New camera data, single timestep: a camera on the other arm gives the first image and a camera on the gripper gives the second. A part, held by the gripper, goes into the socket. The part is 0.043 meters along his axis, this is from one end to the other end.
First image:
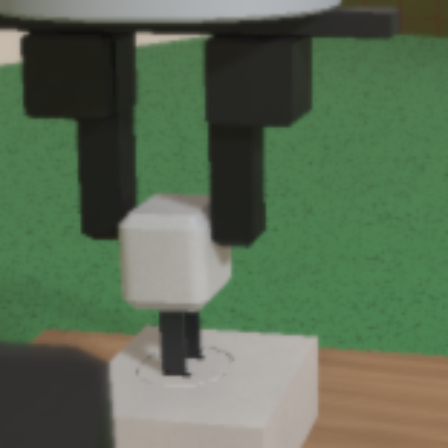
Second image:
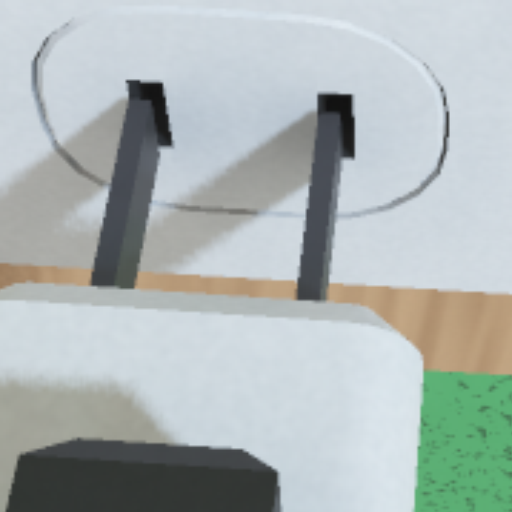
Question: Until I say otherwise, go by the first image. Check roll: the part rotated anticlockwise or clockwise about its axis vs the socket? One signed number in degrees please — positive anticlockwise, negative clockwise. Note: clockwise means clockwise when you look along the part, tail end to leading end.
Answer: -1

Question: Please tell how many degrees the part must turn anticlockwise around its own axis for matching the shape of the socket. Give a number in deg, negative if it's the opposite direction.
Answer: 1

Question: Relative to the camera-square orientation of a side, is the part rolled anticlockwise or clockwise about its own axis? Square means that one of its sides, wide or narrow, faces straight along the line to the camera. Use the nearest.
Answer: Clockwise

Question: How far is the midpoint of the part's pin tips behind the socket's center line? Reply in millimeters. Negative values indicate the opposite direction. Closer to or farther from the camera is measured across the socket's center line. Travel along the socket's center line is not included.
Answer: 0.6

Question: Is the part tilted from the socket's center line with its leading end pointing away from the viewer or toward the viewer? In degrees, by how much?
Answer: 0°
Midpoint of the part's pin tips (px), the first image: (182, 364)
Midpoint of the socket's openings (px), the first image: (184, 365)
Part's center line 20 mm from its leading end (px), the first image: (178, 290)
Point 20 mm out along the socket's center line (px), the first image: (182, 291)
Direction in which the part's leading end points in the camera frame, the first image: [0.02, 0.97, 0.25]
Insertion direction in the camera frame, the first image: [0.00, 0.97, 0.25]
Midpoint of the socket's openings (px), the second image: (243, 120)
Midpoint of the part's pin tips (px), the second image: (238, 129)
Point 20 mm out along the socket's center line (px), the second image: (202, 376)
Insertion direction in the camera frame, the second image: [0.03, -0.80, 0.59]
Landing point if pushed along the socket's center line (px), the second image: (238, 127)
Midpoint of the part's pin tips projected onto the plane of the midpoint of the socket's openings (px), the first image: (182, 364)
